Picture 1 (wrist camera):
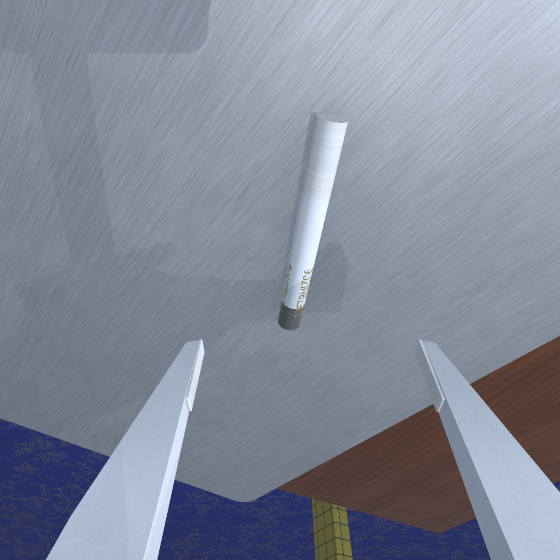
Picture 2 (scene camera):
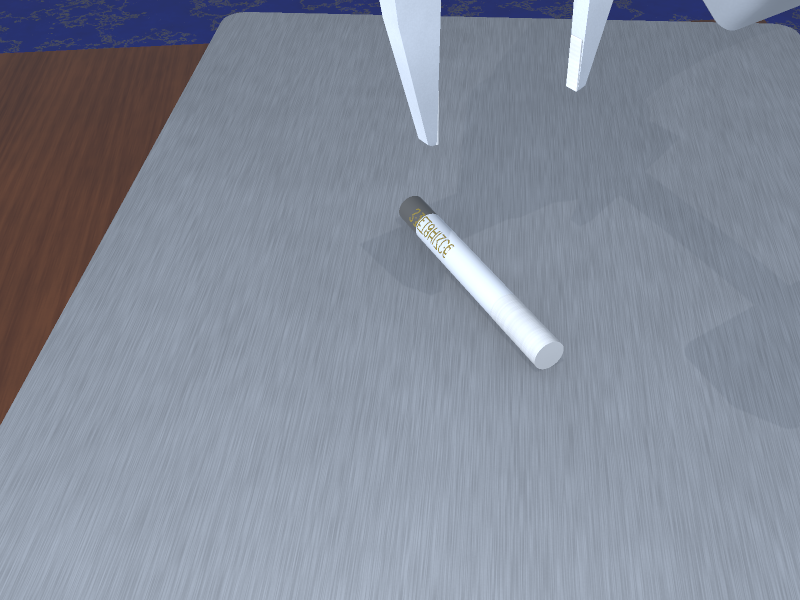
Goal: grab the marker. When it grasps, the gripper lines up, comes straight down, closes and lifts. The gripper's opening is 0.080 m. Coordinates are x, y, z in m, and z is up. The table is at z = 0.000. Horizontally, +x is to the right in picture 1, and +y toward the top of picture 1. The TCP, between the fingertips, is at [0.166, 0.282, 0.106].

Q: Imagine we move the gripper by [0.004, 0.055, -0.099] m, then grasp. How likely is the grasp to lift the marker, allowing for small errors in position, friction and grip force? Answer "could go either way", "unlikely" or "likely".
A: likely
